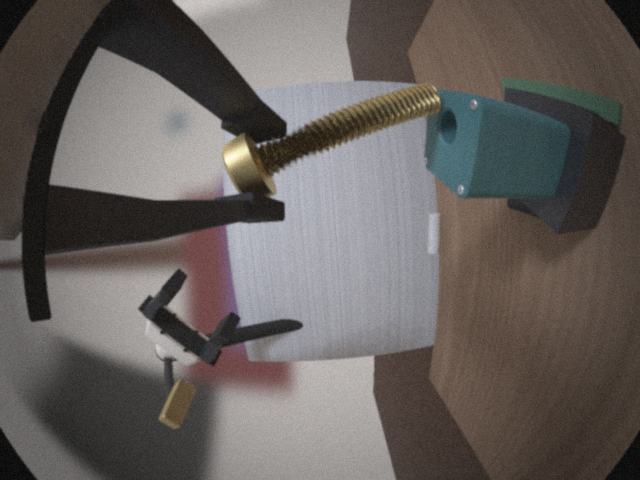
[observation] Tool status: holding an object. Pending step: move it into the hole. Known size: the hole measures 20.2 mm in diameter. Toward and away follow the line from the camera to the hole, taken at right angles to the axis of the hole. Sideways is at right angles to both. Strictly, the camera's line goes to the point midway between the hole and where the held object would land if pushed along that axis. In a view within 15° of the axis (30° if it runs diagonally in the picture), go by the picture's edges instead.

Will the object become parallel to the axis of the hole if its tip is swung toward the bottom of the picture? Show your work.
Tip at [431, 97]
50 mm back along its center line: [359, 120]
If it were straight, that would be at [350, 93]
The difference has a component of 26.4 px toward the bottom of the picture
At about 1.72 px/mm, that's 26.4 / 1.72 = 15.3 mm
Its tail end leans asin(15.3 / 50) = 18° that way, so its tip points toward the top of the picture
Answer: Yes
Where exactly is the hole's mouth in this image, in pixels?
[445, 126]
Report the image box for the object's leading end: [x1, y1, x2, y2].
[422, 84, 441, 111]
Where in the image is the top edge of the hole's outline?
[446, 110]
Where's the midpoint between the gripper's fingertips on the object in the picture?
[266, 171]
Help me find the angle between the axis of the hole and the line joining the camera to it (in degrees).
59°
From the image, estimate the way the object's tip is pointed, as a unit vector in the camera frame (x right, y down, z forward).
[0.91, -0.41, -0.06]
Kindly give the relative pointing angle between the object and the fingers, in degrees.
75°
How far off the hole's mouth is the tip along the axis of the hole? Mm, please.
4.4 mm
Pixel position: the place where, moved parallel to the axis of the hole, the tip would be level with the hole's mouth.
[437, 98]
